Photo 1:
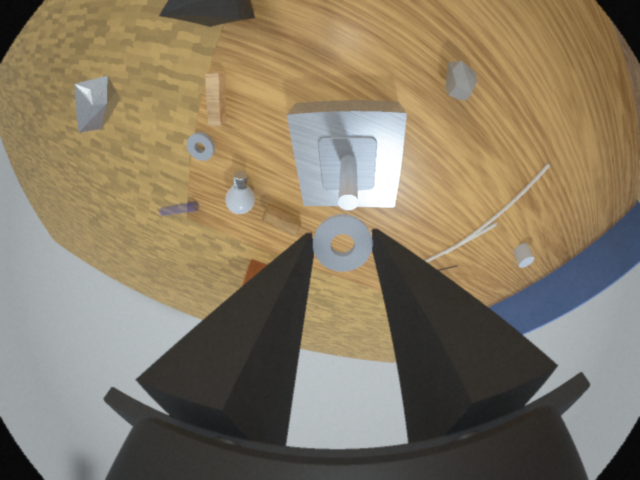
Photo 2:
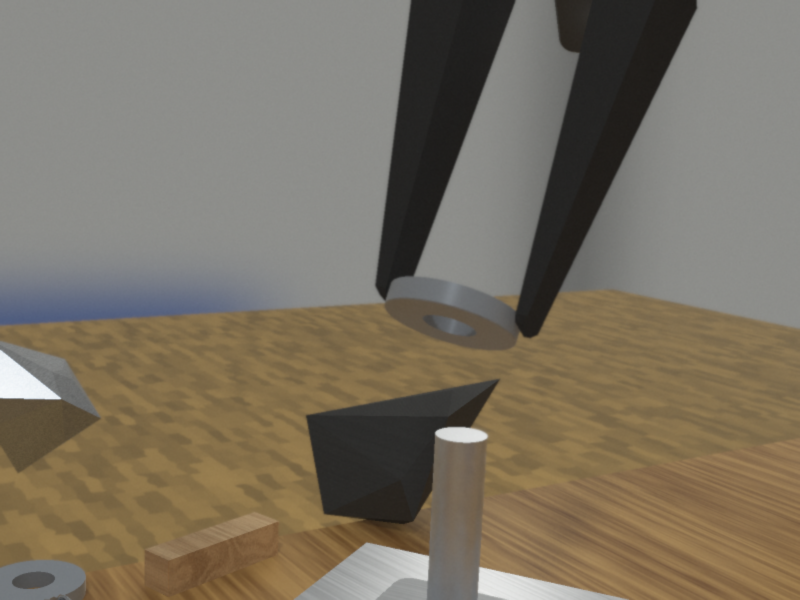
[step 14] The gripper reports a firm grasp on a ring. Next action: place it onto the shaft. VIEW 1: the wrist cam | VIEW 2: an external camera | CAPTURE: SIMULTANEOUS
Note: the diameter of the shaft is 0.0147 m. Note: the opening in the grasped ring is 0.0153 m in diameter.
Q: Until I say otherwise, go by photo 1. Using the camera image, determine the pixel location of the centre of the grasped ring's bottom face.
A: (342, 241)

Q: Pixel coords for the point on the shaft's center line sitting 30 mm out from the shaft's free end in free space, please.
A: (347, 233)

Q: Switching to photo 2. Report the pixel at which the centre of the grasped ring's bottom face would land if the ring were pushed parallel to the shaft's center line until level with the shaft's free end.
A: (443, 438)

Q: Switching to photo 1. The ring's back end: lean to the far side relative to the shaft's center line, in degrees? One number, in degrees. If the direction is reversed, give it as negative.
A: -29

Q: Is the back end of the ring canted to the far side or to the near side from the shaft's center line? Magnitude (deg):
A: near side, 29°

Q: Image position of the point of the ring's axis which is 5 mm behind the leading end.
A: (342, 244)

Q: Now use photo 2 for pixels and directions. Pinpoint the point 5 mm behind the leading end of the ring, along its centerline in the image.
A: (454, 308)

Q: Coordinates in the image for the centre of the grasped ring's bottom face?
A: (449, 325)

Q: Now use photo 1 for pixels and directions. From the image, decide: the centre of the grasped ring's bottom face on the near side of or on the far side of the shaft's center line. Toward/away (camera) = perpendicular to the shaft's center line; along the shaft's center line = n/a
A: far side

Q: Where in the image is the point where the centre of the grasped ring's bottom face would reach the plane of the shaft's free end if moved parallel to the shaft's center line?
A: (344, 208)

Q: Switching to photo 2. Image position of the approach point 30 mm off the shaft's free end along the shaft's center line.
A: (467, 330)

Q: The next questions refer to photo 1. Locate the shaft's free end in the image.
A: (348, 202)

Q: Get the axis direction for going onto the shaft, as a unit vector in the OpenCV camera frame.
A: [0.10, -0.77, 0.63]

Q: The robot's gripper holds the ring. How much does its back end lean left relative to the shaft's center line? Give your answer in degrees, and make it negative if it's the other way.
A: -3

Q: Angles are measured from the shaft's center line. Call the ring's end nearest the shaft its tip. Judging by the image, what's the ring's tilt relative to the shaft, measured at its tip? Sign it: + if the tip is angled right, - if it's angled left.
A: -3°

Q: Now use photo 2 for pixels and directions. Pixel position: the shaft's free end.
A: (461, 434)
